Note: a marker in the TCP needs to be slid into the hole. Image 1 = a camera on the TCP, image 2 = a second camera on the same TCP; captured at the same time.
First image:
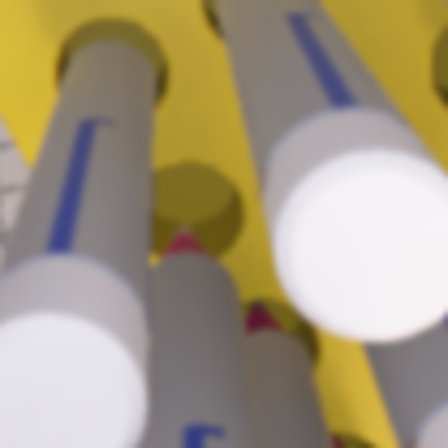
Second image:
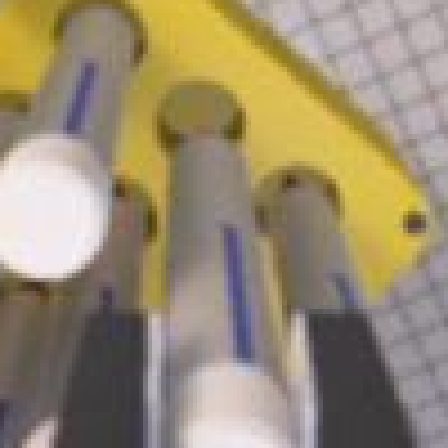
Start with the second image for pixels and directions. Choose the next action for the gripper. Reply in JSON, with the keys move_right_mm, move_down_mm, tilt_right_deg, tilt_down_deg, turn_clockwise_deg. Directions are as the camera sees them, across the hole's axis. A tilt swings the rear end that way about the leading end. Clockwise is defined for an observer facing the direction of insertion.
{"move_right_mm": -0.7, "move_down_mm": 0.4, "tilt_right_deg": 0, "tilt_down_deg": 0, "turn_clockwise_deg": 0}
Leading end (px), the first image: (184, 229)
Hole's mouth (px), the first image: (189, 215)
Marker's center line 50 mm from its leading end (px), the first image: (191, 383)
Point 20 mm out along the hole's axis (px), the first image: (192, 262)
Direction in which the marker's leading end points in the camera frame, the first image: [0.06, -0.18, 0.98]
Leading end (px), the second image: (204, 130)
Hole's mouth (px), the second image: (200, 124)
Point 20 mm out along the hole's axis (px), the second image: (202, 153)
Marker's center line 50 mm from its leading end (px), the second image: (211, 218)
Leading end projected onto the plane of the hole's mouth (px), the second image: (204, 122)
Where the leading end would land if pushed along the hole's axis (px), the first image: (184, 215)
